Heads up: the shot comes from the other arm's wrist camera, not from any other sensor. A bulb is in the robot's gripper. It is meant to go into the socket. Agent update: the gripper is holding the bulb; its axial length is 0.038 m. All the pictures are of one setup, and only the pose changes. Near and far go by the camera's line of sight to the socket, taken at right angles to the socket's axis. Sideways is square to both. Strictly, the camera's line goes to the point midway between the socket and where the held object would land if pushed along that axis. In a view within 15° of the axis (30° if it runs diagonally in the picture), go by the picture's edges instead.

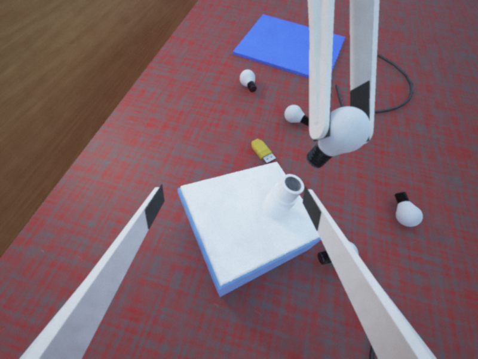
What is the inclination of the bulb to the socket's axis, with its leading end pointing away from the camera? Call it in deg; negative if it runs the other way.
-5
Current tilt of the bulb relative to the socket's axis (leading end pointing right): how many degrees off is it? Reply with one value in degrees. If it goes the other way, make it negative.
-6
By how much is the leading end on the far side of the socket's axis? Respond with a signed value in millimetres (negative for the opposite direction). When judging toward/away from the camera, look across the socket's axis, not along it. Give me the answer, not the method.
-2.9
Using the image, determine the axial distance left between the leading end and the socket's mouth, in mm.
29.7 mm

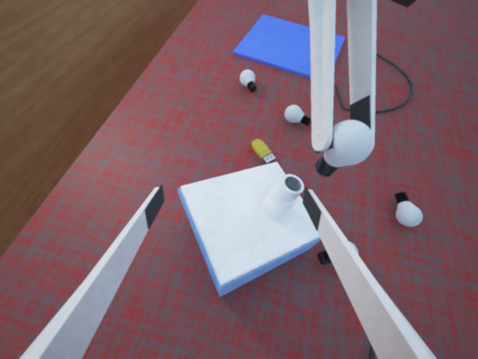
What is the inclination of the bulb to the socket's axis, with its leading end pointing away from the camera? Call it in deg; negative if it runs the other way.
7
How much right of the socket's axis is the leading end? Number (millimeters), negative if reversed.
9.0
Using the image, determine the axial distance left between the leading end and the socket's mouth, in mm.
25.8 mm

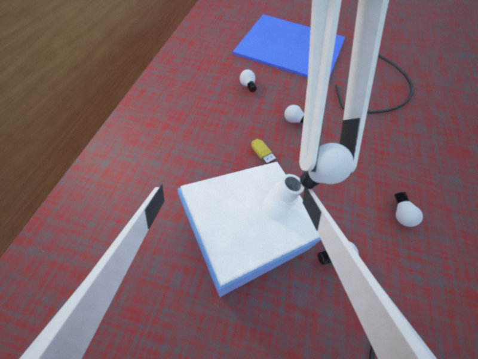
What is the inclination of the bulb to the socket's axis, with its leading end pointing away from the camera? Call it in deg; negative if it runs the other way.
8
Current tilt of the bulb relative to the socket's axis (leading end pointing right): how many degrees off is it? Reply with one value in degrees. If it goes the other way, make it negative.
-8
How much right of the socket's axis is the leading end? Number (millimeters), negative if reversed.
6.4
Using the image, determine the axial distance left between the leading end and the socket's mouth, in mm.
9.6 mm

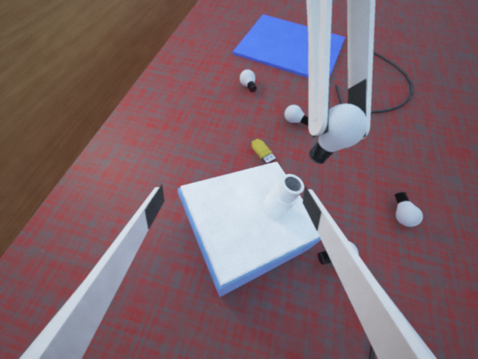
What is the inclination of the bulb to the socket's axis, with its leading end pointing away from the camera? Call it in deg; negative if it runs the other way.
-1
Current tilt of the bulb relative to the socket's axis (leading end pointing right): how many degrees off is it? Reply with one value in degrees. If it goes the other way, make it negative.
-1
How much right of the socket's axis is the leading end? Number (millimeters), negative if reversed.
1.3
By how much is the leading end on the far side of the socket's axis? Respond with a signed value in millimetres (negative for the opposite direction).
4.8
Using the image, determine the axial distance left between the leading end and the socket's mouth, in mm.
27.2 mm

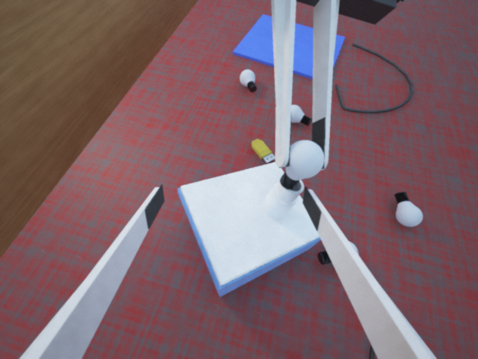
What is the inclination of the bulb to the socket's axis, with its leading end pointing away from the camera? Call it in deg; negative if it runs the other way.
1
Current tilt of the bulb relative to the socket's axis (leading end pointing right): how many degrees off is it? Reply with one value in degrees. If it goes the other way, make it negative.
1
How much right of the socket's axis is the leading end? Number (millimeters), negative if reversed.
-3.6
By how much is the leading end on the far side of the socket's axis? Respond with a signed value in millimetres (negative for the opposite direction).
-3.2
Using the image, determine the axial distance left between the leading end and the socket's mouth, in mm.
0.3 mm

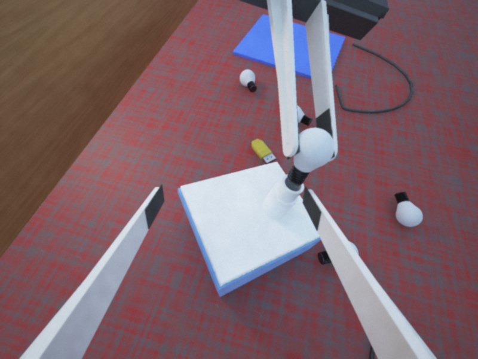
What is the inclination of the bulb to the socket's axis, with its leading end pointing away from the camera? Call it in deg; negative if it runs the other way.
-10
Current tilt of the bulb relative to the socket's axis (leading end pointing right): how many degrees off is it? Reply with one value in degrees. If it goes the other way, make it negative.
6
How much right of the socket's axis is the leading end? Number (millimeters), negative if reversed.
-0.8
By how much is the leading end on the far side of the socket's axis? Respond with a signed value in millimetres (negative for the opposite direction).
-5.3
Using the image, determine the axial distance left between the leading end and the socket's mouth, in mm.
9.6 mm

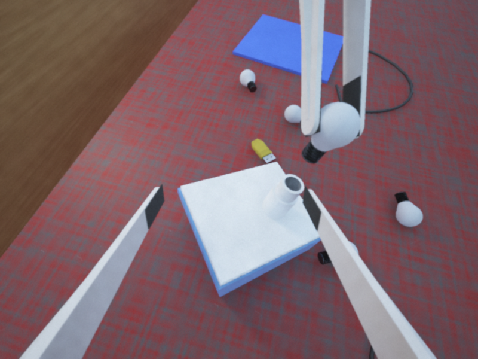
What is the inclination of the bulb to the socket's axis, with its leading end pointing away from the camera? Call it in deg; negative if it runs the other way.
-2
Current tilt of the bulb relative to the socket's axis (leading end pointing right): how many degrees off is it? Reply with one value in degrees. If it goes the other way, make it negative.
-2
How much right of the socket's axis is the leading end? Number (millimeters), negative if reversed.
-2.4
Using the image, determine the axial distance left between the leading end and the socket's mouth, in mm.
28.4 mm

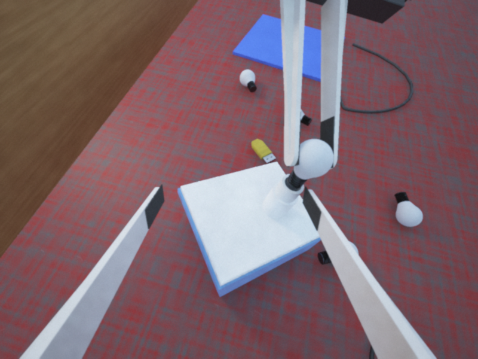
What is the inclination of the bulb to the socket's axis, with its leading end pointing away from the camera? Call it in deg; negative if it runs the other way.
0
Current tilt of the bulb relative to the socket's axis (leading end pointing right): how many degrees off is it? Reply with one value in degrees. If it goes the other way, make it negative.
0
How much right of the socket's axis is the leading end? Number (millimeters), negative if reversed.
0.0
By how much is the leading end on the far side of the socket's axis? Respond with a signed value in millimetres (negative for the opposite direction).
0.0
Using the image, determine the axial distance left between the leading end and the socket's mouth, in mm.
2.2 mm
